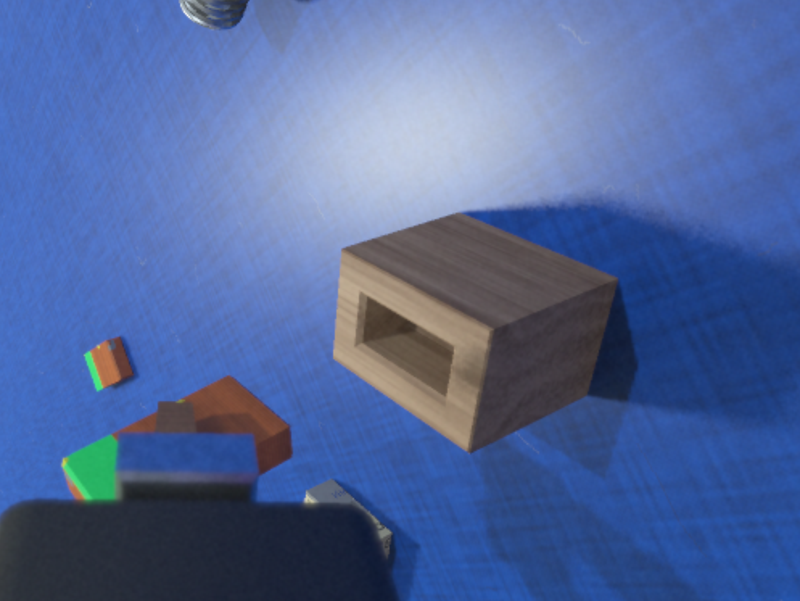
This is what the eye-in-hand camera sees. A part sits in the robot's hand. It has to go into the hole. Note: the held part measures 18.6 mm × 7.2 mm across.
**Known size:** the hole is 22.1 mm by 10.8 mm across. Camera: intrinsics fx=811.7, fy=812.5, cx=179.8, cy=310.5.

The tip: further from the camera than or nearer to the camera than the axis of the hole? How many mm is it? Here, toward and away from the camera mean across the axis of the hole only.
further, 8.9 mm
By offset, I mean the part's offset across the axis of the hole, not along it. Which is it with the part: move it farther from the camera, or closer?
Move it closer to the camera, 8.9 mm.
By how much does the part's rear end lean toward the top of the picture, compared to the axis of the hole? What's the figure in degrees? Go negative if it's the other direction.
-6
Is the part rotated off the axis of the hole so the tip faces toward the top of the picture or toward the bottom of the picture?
up
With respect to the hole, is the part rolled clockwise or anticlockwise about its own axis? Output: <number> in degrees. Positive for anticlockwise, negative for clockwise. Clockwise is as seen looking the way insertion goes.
0
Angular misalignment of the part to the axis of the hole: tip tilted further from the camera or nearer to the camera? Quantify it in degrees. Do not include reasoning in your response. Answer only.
nearer, 6°
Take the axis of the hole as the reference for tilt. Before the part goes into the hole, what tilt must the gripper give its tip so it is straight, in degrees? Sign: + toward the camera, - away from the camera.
-6°
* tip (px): [262, 412]
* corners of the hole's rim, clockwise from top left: [362, 297], [450, 348], [442, 399], [358, 344]
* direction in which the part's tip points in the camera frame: [0.85, -0.39, 0.36]
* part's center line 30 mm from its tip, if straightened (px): [114, 472]
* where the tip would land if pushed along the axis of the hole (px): [377, 366]
